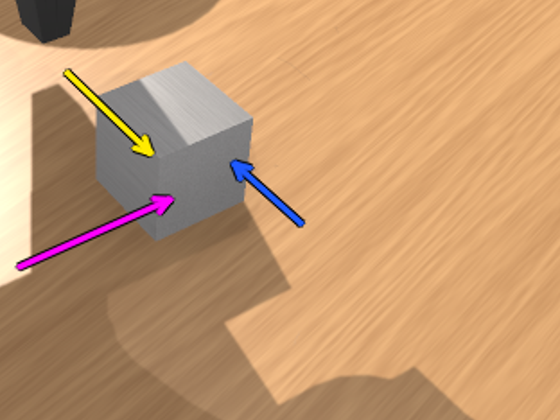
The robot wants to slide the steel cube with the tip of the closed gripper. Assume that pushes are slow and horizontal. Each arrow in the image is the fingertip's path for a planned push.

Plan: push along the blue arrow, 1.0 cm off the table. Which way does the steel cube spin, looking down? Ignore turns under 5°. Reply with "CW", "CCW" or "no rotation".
CCW
